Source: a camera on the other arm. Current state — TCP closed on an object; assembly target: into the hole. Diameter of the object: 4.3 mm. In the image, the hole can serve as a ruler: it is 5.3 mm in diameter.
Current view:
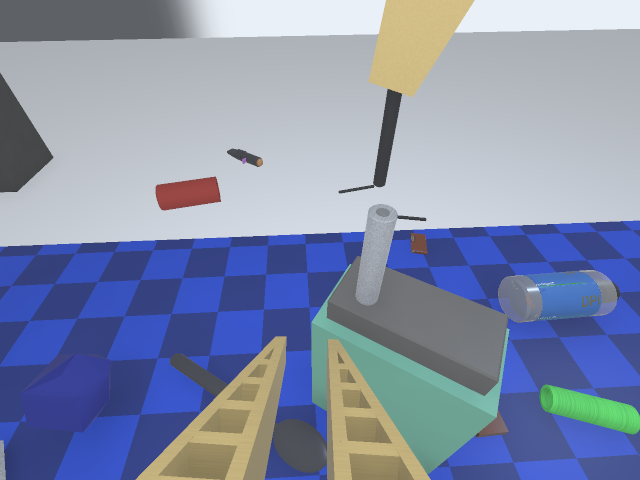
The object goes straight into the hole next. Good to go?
No. Move the object 3.2 mm to the right. Then push it straight in.
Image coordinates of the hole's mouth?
(383,212)
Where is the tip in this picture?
(378,184)
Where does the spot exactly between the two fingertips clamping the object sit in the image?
(392,80)
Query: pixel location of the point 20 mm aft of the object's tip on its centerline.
(388,130)
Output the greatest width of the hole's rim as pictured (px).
14
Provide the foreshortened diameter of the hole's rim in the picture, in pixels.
9
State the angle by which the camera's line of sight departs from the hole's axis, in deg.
52
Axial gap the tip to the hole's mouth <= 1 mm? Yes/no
no
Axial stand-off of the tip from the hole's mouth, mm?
11.6 mm
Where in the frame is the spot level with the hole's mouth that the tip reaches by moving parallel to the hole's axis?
(374,210)
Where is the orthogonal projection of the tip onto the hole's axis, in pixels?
(388,186)
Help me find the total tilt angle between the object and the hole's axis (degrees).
0
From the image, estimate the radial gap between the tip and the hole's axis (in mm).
3.2
